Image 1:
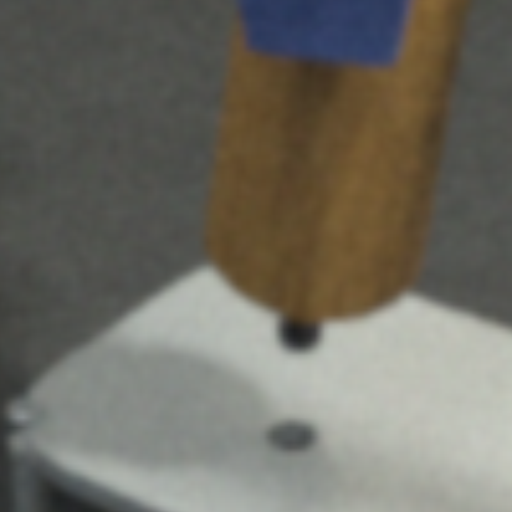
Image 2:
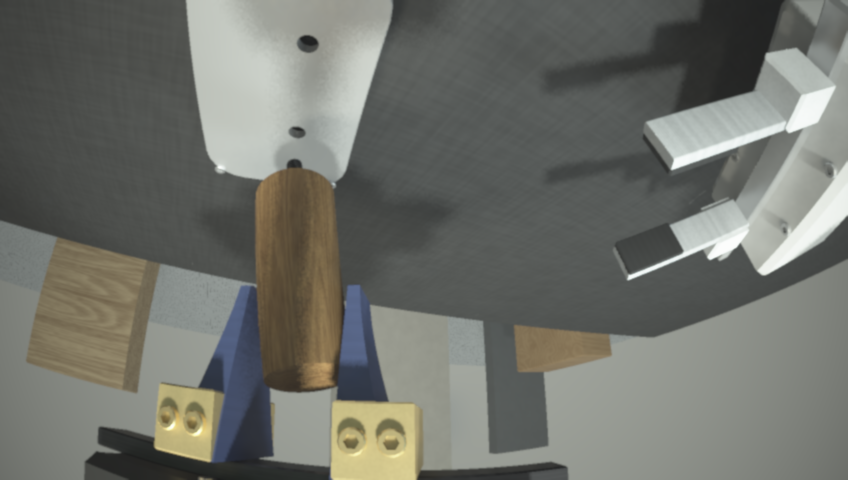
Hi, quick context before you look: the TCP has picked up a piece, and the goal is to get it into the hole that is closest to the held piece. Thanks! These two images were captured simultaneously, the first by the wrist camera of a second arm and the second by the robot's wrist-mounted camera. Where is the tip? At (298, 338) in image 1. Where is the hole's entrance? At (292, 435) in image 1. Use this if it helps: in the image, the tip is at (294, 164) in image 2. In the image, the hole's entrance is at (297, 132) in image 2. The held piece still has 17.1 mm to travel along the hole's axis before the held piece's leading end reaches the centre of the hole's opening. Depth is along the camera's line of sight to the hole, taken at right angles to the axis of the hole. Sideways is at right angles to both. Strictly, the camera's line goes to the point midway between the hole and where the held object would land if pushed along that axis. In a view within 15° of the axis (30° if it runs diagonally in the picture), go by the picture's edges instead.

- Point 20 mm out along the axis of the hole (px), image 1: (295, 308)
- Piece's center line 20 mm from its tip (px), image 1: (316, 226)
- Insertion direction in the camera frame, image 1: [0.01, 0.83, 0.56]
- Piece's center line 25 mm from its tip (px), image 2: (295, 214)
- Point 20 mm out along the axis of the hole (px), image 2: (287, 172)
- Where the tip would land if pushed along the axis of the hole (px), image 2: (301, 130)
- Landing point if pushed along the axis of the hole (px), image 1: (296, 446)

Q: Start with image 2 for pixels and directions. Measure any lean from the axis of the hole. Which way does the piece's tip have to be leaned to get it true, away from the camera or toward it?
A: Toward

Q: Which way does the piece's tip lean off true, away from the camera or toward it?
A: Away

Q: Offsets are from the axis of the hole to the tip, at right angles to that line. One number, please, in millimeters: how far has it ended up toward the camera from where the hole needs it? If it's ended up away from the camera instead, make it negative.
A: +2.0 mm

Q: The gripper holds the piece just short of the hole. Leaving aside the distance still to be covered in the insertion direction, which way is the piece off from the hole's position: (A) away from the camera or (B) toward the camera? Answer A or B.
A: B

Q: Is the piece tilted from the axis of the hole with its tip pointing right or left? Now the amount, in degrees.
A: 8.1 degrees left
